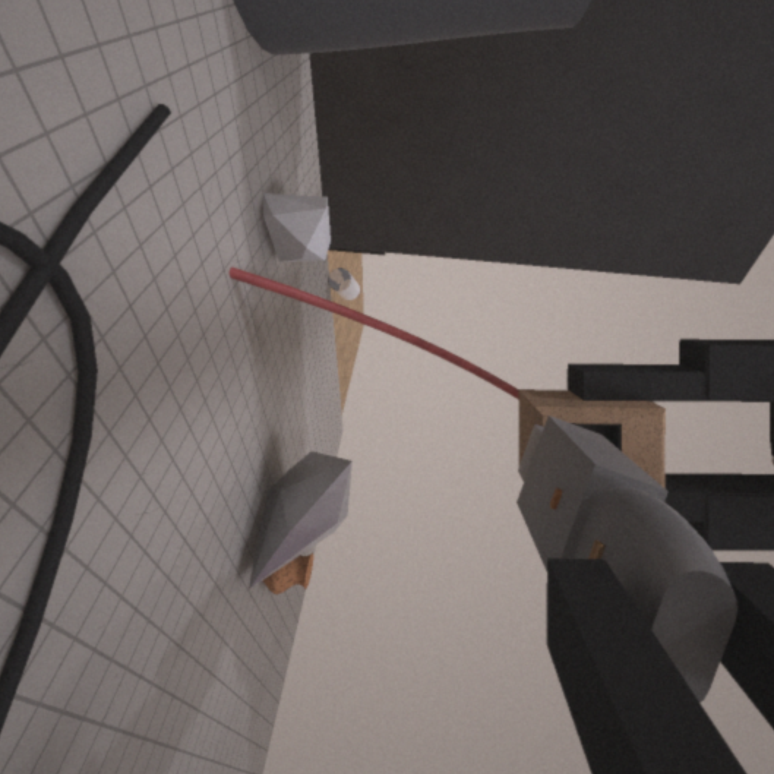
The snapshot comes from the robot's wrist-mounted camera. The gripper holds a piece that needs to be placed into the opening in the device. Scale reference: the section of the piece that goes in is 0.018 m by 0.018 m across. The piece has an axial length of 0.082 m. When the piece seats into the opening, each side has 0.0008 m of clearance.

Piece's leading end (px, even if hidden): (548, 454)
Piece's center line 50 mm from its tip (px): (608, 535)
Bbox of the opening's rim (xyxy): [565, 425, 619, 479]
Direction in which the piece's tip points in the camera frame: [0.02, 0.00, 1.00]
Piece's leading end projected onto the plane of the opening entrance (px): (547, 453)
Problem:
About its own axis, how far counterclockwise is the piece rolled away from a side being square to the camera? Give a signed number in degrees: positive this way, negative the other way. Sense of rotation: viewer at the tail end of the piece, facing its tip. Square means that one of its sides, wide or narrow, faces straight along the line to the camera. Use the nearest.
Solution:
33
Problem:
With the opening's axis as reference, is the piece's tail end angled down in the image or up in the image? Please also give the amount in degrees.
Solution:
0°
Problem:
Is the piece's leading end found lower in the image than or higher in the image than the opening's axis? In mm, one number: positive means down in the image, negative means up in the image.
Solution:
0.3
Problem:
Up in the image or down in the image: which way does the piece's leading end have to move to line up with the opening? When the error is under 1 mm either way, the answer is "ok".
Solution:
ok
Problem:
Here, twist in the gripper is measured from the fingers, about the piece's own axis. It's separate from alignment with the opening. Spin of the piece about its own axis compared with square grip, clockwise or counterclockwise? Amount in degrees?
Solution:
Clockwise, 20°
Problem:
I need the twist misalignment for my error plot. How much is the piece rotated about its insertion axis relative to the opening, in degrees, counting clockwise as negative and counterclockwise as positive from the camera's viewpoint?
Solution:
-20°
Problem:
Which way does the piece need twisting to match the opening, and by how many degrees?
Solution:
Counterclockwise, 20°
